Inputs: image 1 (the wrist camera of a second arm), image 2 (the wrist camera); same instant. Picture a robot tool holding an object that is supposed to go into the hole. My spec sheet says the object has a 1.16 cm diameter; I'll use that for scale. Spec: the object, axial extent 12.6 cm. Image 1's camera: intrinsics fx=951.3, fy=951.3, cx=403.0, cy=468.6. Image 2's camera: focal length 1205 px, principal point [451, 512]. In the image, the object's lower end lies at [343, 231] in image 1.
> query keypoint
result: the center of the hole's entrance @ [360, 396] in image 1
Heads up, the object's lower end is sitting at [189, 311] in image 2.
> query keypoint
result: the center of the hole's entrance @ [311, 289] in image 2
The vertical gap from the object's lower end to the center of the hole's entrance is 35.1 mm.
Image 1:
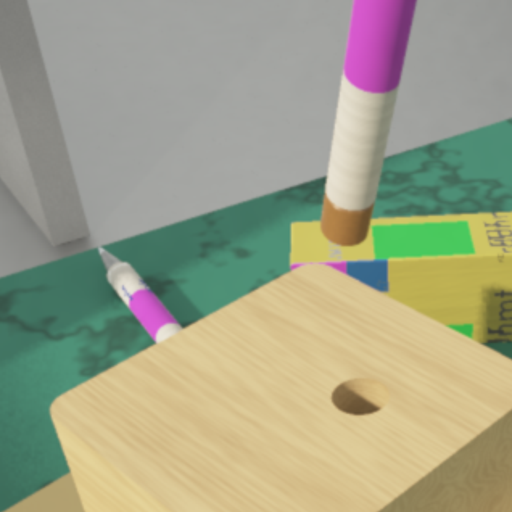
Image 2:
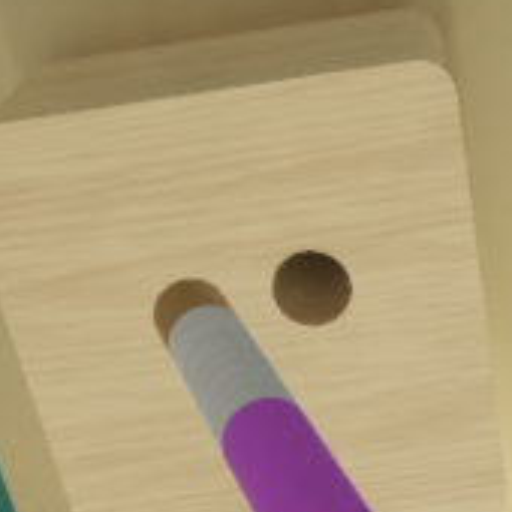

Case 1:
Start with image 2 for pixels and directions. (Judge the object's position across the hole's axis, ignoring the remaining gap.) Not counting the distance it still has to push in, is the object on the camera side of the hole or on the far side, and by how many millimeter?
On the camera side, 5 mm.
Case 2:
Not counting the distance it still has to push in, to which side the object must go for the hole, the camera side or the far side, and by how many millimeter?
To the far side, 5 mm.
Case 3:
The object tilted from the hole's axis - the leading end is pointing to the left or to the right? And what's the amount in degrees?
Left, 19°
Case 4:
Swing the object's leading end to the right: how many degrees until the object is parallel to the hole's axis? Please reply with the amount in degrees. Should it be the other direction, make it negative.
19
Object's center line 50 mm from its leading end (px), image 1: [376, 49]
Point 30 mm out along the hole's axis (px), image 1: [354, 294]
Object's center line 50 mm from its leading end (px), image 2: [278, 459]
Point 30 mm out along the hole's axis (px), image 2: [305, 355]
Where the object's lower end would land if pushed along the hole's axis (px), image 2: [213, 238]
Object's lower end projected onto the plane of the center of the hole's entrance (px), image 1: [351, 349]
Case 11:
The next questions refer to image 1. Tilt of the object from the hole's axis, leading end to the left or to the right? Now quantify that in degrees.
Left, 10°
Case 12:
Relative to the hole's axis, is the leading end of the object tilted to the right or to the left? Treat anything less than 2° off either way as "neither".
Left
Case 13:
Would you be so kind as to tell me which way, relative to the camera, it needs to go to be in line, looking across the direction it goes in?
Toward the camera
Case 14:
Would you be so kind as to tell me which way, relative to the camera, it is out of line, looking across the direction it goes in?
Away from the camera
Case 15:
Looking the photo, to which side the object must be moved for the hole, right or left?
Right
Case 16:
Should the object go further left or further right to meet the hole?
right
